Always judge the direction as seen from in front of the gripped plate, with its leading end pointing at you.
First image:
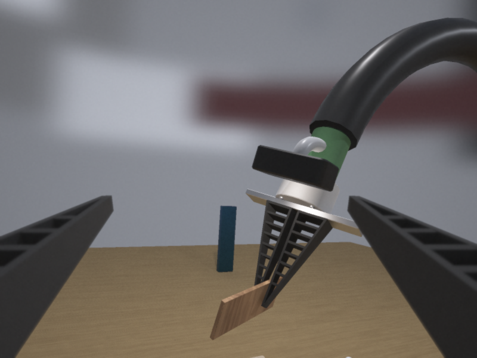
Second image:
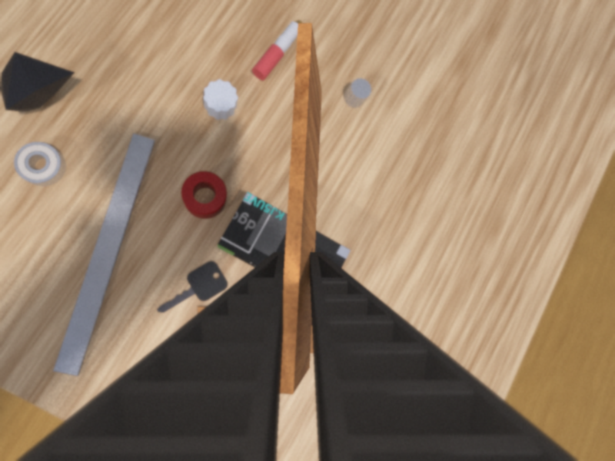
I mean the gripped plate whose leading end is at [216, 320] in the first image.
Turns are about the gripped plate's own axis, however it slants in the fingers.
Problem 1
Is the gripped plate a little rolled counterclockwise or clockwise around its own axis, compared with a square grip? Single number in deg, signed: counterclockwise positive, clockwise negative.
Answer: -7

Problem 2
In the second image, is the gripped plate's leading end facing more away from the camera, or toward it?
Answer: away

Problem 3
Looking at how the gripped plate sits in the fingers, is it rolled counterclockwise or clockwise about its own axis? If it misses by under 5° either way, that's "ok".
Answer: clockwise
